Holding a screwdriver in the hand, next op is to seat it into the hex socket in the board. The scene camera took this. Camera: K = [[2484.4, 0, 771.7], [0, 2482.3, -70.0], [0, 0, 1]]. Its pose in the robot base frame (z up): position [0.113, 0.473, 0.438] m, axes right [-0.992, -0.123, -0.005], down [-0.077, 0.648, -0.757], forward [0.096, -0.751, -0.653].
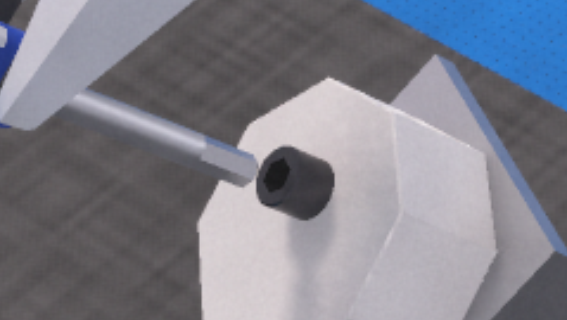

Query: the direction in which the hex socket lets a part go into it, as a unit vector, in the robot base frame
[-0.54, -0.37, -0.76]
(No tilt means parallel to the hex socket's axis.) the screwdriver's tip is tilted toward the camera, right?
yes
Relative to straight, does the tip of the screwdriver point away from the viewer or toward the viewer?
toward
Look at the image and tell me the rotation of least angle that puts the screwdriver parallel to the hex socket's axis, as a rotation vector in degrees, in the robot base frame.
[-2, -7, 5]
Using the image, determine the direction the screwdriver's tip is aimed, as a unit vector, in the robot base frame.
[-0.66, -0.30, -0.69]
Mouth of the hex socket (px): x=276, y=175
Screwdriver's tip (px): x=249, y=172
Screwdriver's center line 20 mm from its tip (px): x=138, y=128
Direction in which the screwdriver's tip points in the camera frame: [0.69, 0.38, 0.61]
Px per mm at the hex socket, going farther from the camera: 4.1
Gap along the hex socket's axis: 5 mm
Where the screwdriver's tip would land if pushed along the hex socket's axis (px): x=271, y=181
